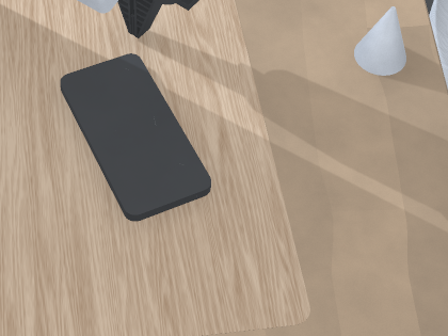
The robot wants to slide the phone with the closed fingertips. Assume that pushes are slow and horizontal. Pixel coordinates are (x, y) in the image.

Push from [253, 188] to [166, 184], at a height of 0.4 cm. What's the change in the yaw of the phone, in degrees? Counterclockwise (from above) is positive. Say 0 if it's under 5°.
-17
